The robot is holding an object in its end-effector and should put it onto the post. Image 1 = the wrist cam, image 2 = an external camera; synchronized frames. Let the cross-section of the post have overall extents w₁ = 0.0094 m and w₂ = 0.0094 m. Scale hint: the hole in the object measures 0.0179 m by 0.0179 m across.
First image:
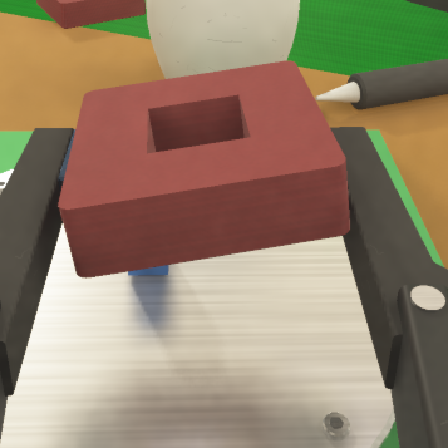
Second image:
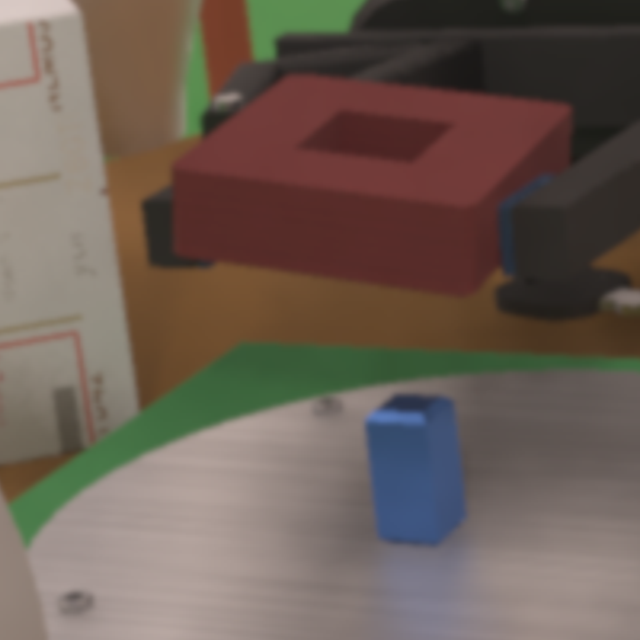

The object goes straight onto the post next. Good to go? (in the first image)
Not yet. Swing the object's tail end 7.8° to the right and 2.7° toward the viewer, pivoting on its leading end. Turn it 3.9° clockwise, as seen from its tail end. Move the object 12 mm to the left and 23 mm away from the viewer. Then push it straight on.
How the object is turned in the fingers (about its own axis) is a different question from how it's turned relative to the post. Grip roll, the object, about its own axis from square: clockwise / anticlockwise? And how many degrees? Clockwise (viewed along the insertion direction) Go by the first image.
anticlockwise, 3.7°
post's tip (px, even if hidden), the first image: (147, 197)
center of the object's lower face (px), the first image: (205, 184)
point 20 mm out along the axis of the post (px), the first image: (144, 122)
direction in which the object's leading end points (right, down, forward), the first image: [0.12, 0.91, 0.38]
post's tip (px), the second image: (408, 403)
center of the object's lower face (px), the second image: (375, 222)
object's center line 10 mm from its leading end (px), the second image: (375, 157)
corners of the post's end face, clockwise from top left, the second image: (374, 410), (395, 393), (442, 395), (421, 413)
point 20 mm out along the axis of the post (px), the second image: (393, 264)
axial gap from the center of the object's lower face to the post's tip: 19 mm
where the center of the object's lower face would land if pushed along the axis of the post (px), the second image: (389, 346)
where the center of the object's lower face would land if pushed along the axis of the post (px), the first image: (205, 262)
